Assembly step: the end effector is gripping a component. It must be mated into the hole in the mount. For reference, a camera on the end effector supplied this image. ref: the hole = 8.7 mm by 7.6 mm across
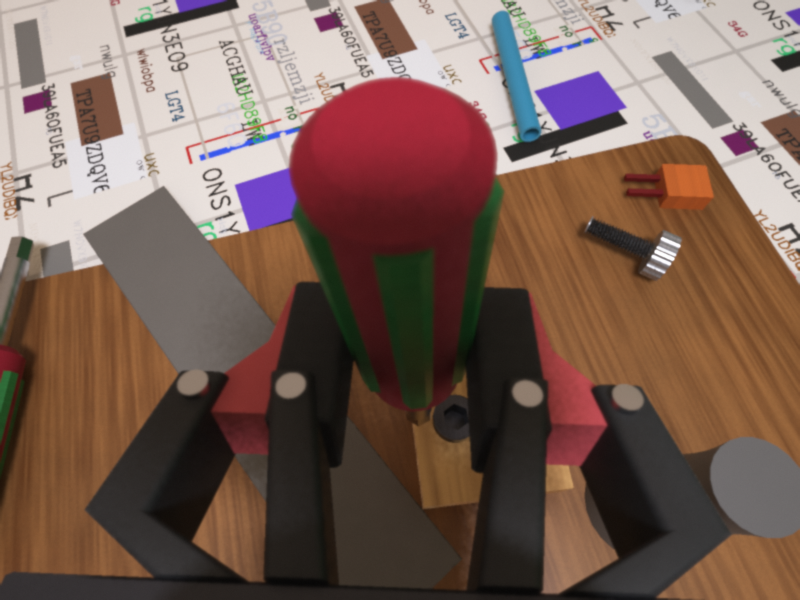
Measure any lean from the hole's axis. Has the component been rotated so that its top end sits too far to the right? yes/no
no
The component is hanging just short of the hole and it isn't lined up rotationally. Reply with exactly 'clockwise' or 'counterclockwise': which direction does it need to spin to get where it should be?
counterclockwise
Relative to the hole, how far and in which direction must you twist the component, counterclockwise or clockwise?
Twist it 9° counterclockwise.
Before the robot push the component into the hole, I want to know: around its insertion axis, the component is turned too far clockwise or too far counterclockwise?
Too far clockwise
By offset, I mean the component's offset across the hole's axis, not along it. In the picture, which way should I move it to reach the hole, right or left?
right
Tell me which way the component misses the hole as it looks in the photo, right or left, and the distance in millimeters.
Left, 12 millimeters
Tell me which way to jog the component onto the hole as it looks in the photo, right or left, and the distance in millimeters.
Right, 12 millimeters
